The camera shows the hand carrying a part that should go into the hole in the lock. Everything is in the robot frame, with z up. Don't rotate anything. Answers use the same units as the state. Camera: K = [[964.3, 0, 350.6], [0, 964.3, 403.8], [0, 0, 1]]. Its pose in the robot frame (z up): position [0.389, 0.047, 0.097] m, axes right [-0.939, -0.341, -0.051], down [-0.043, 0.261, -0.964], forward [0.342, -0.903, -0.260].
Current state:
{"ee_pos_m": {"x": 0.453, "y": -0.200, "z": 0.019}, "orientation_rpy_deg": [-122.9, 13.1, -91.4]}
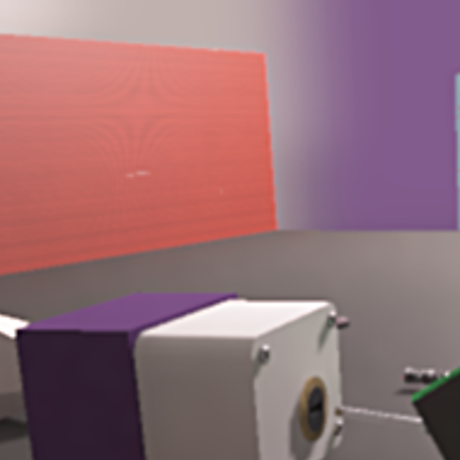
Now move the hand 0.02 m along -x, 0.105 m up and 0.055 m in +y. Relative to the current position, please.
{"x": -0.020, "y": 0.055, "z": 0.105}
